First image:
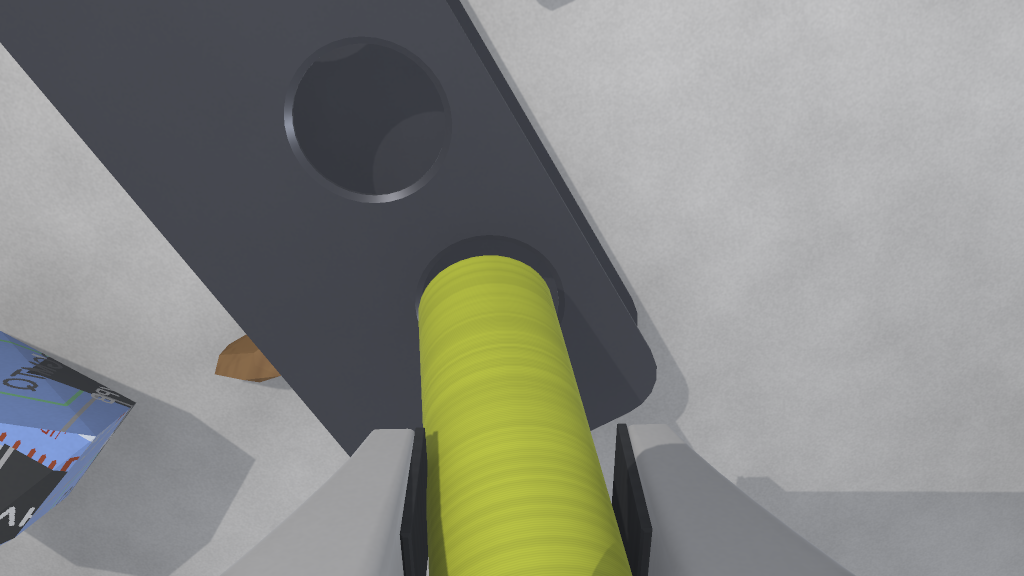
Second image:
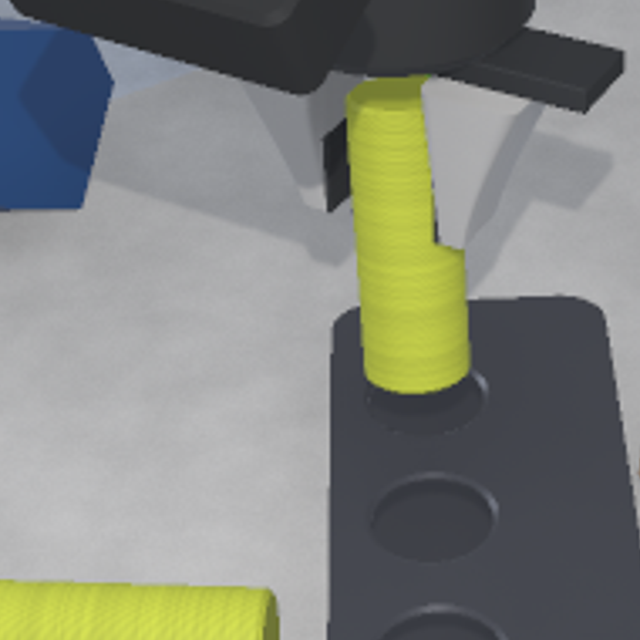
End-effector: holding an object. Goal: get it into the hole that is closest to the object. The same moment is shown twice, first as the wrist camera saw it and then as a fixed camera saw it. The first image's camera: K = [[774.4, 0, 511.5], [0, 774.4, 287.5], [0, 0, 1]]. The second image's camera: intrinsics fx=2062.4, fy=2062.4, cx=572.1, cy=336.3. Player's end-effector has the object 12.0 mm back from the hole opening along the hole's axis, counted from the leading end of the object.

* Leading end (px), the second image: (417, 371)
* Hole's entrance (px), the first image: (490, 304)
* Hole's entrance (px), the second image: (426, 395)

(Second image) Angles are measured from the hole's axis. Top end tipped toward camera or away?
away

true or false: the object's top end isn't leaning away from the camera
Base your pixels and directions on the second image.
false

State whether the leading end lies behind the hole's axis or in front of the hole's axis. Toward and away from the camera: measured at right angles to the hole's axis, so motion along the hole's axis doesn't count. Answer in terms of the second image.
In front
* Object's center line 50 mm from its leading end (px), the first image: (519, 517)
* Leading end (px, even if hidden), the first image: (485, 308)
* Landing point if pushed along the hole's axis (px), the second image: (419, 408)

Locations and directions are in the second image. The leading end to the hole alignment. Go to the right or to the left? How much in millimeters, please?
Right, 1.9 mm

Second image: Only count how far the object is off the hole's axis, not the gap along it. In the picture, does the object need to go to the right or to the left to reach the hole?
It needs to go to the right.
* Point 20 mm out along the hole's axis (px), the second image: (423, 332)

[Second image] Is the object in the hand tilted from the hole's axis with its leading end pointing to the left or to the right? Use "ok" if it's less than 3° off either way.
ok
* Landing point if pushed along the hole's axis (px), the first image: (486, 282)
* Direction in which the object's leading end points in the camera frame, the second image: [0.02, 0.89, 0.46]
